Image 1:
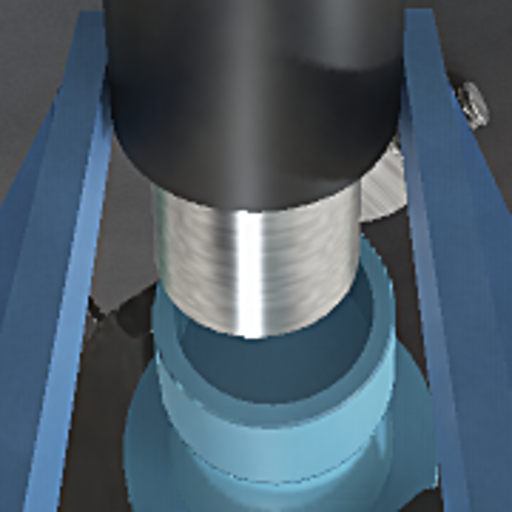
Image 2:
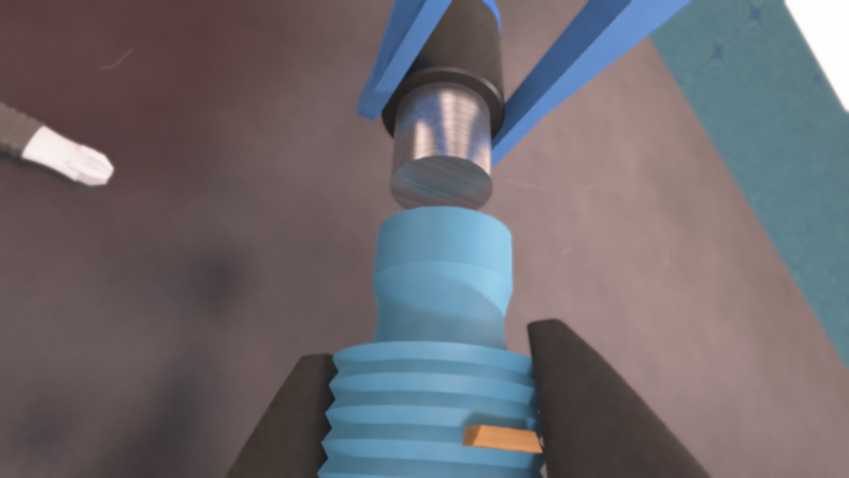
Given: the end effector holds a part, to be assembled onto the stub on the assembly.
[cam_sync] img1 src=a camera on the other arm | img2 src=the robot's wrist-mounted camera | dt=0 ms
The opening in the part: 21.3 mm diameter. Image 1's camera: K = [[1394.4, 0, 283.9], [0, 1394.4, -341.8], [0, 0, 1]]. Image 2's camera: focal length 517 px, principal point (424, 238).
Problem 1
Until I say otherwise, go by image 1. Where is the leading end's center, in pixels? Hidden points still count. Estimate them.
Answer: (273, 305)

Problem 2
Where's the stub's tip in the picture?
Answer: (257, 247)

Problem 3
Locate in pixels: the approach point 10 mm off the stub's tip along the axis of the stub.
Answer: (258, 314)

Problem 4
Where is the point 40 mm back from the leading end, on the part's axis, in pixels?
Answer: (284, 499)

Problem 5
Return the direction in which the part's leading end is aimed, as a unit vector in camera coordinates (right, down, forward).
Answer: [-0.03, -0.84, -0.54]

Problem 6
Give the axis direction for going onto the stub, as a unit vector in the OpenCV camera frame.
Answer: [0.00, -0.89, -0.45]

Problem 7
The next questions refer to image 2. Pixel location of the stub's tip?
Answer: (441, 189)

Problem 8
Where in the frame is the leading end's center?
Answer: (444, 237)

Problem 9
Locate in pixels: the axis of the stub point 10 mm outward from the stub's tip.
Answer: (440, 231)

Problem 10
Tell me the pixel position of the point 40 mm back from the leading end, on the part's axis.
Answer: (433, 460)

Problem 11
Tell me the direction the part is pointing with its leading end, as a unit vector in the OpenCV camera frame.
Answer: [0.06, -0.90, 0.43]

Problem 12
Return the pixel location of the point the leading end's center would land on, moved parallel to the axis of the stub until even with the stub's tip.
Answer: (444, 195)

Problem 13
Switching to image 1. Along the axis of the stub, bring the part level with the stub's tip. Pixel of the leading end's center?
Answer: (273, 236)

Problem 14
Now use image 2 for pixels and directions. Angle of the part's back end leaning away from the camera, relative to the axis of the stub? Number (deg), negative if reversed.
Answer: 6

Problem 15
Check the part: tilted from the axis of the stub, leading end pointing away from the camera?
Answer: no

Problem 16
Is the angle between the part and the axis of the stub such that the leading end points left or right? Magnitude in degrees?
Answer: right, 2 degrees

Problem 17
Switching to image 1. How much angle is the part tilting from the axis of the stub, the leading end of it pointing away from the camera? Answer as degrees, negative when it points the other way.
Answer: -6

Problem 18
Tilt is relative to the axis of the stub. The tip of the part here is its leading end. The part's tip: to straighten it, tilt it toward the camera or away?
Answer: Away, by 6°.
